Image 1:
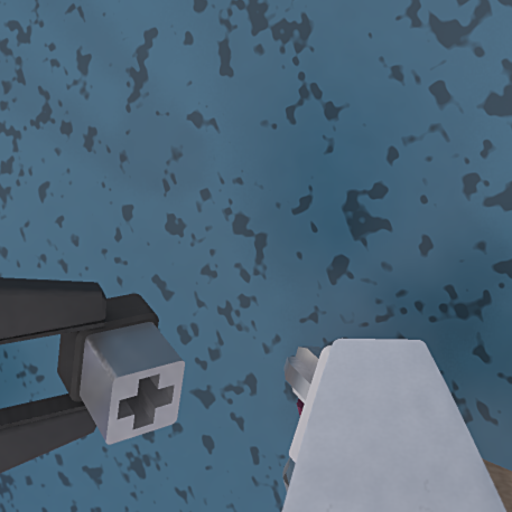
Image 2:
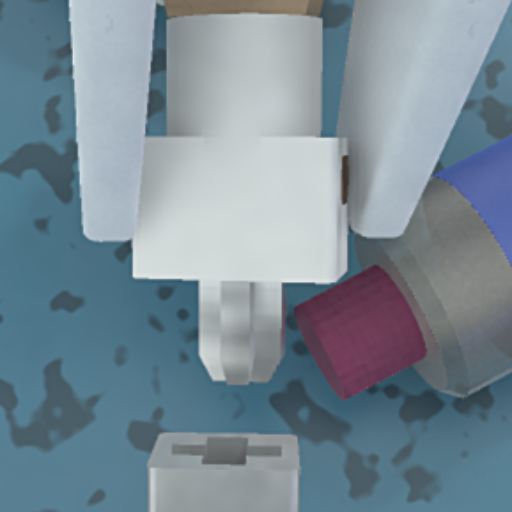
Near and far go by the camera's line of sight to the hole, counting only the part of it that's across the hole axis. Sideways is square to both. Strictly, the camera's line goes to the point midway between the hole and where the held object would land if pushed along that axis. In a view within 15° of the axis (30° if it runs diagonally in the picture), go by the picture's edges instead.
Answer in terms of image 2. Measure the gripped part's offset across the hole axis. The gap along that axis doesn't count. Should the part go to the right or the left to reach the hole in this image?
The left
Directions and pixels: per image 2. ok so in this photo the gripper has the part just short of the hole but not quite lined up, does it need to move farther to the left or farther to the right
farther to the left
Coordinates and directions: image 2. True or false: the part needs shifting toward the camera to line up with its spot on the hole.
True
